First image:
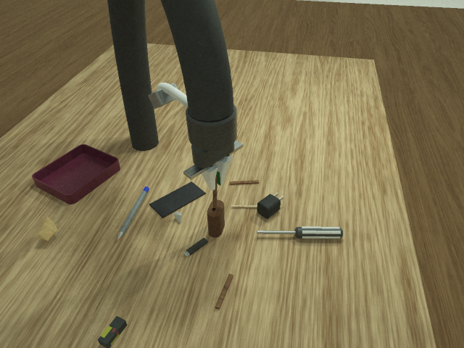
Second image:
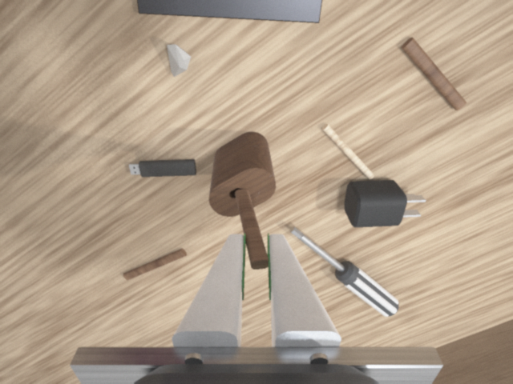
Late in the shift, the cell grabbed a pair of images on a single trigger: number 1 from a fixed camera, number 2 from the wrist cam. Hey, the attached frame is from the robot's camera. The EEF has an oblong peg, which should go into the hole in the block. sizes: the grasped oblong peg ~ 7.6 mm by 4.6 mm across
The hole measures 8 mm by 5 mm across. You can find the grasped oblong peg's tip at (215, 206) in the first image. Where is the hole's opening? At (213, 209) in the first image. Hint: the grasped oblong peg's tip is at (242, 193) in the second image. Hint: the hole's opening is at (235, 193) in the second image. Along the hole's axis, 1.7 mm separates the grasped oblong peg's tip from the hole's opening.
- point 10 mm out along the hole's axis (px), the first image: (213, 204)
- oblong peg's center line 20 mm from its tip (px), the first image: (215, 196)
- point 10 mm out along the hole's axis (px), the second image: (235, 203)
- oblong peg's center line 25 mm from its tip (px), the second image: (248, 218)
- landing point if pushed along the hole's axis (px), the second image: (241, 191)
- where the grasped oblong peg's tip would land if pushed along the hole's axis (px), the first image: (215, 207)
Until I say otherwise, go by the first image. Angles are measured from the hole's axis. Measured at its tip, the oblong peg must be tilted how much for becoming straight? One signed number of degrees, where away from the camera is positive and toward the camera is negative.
+7°
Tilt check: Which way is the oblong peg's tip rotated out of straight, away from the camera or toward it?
The tip is rotated 7° toward the camera.
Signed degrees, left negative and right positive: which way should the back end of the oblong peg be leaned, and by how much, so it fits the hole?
-2°
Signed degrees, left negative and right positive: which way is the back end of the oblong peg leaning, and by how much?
+2°
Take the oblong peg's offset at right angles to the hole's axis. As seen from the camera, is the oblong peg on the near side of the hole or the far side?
far
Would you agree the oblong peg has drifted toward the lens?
No
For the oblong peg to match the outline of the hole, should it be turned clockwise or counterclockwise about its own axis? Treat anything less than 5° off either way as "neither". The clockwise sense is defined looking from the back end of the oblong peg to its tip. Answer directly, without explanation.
counterclockwise
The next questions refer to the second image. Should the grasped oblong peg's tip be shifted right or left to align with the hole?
left
